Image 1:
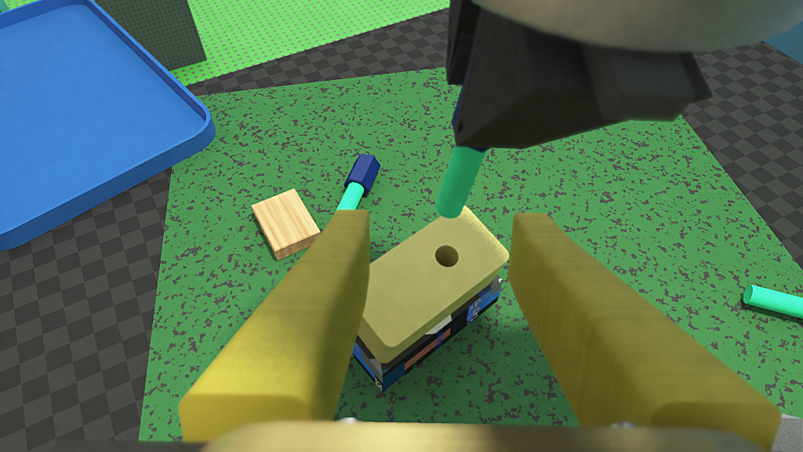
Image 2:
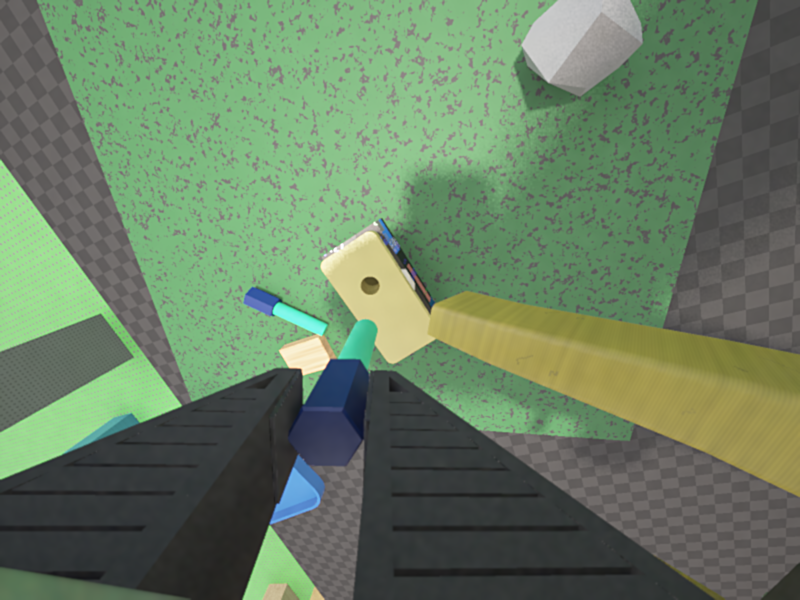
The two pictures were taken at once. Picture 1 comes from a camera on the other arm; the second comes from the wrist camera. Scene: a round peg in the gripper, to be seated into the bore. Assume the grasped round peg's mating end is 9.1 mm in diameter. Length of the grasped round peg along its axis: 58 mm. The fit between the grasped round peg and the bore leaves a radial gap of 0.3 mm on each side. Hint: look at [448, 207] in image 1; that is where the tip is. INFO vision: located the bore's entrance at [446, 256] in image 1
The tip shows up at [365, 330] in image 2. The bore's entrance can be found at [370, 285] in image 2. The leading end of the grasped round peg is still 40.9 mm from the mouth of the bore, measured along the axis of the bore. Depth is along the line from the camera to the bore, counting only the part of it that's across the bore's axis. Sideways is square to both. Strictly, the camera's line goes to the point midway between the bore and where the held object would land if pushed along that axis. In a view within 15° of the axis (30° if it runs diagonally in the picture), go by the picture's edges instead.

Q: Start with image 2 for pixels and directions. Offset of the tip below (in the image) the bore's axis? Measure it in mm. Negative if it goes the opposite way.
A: 8.4

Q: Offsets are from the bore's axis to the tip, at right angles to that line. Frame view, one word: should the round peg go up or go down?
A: up

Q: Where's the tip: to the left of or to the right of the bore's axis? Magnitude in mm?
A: Right, 0.4 mm

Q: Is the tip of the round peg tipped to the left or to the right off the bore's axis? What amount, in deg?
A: Right, 4°
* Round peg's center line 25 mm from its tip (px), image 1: [466, 160]
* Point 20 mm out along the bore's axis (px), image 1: [458, 233]
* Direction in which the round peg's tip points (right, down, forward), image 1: [-0.13, 0.53, 0.84]
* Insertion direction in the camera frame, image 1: [-0.14, 0.47, 0.87]
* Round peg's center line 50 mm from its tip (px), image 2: [334, 412]
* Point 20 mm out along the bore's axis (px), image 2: [367, 295]
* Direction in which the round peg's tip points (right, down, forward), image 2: [0.02, -0.25, 0.97]
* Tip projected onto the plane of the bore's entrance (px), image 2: [371, 301]
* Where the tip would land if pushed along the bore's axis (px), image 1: [426, 258]
